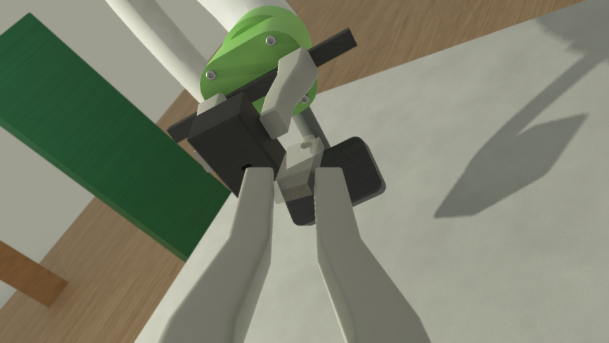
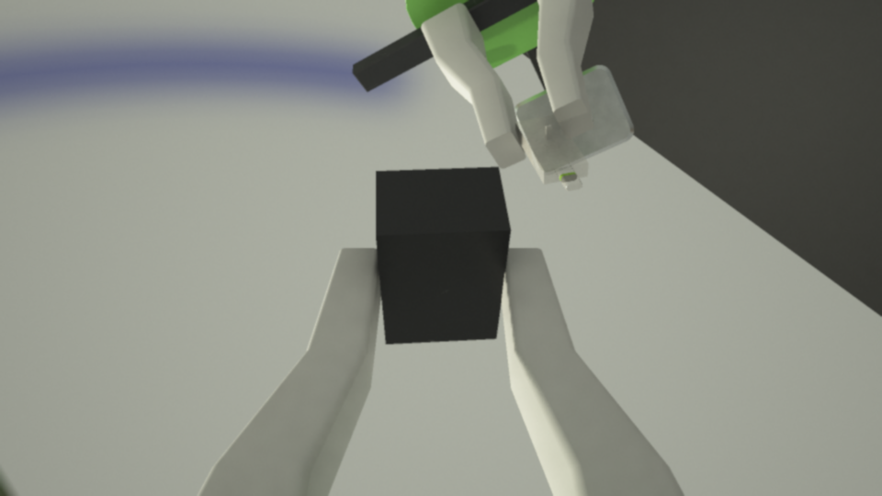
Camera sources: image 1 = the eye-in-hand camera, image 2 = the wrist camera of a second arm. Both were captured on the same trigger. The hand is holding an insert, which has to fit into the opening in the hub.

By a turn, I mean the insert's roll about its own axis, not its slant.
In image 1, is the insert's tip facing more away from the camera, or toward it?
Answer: away

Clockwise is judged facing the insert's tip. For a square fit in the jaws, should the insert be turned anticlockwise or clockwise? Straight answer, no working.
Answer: anticlockwise

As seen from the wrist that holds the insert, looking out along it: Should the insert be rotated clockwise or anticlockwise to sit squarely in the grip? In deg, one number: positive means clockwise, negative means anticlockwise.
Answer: 24.9

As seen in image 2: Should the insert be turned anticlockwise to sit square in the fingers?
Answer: yes
